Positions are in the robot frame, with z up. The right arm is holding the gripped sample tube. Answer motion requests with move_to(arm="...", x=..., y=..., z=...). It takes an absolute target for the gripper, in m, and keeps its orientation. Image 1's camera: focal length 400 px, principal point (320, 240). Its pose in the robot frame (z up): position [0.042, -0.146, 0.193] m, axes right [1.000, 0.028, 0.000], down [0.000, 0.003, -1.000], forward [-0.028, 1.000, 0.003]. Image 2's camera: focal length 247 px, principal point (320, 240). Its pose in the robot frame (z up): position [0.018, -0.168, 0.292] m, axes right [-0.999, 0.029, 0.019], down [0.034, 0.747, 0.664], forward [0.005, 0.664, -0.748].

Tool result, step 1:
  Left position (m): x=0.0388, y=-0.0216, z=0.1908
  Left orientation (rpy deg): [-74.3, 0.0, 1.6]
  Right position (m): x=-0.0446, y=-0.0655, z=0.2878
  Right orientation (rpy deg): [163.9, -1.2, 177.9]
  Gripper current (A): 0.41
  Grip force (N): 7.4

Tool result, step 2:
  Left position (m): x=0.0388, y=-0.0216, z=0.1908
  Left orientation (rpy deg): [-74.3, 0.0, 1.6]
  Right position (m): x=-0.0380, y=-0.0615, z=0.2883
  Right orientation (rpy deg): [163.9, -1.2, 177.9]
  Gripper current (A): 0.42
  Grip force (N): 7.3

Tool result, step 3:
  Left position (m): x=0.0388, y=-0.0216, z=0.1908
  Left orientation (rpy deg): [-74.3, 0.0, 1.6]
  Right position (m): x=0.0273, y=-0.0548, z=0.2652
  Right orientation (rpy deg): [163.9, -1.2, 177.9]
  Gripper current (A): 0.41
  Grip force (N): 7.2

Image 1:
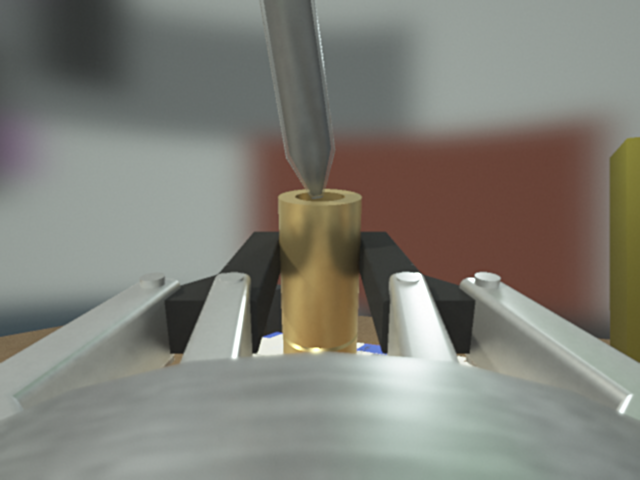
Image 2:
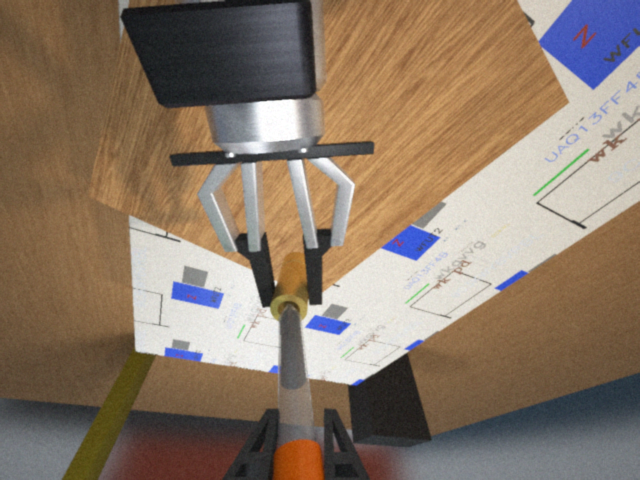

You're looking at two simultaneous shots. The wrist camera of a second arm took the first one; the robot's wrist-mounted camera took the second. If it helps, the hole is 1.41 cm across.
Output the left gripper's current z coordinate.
0.1908
